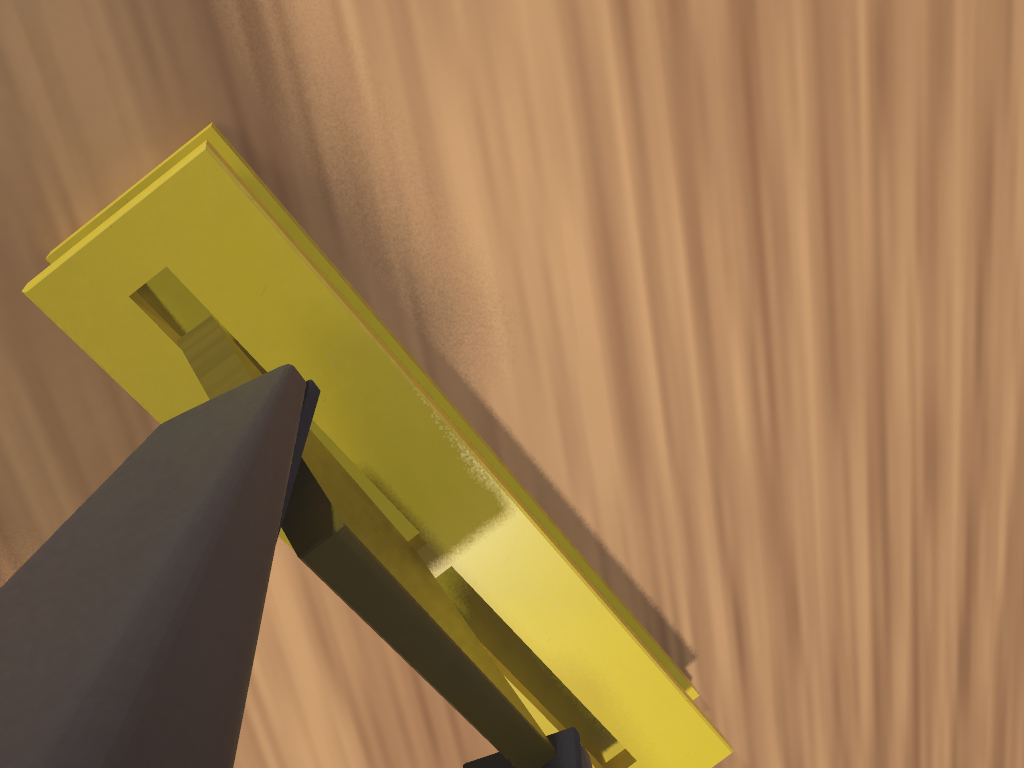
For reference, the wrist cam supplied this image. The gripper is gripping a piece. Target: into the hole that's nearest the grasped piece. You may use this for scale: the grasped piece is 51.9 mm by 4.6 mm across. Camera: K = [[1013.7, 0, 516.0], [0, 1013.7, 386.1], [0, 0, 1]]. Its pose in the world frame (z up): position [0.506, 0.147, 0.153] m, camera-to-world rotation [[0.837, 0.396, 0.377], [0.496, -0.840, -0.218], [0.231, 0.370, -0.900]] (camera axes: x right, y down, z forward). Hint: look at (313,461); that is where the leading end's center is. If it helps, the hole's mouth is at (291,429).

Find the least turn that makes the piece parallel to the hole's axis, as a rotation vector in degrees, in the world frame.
[-1, -20, 0]
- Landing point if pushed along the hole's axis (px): (310,434)
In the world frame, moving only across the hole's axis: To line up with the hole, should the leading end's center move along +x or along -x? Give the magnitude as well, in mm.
3 mm -x
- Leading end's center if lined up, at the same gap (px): (293,456)
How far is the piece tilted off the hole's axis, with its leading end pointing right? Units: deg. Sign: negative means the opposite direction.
-16.7
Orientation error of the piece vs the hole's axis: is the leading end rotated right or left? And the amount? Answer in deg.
16.7° left
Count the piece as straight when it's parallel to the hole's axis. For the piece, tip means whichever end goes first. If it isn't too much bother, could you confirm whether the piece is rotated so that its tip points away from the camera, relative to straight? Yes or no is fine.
No
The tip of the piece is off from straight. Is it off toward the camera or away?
toward
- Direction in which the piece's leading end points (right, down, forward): [-0.50, -0.49, 0.71]
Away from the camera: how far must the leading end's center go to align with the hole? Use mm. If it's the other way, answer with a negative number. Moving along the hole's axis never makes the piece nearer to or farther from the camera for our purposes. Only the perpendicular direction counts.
-1
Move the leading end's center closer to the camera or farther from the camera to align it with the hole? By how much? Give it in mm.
1 mm closer
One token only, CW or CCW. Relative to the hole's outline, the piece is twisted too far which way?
CW
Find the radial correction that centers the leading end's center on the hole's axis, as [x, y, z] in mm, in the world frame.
[-2.6, -0.4, 0.0]
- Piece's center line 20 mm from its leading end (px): (376,557)
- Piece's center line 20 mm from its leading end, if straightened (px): (323,540)
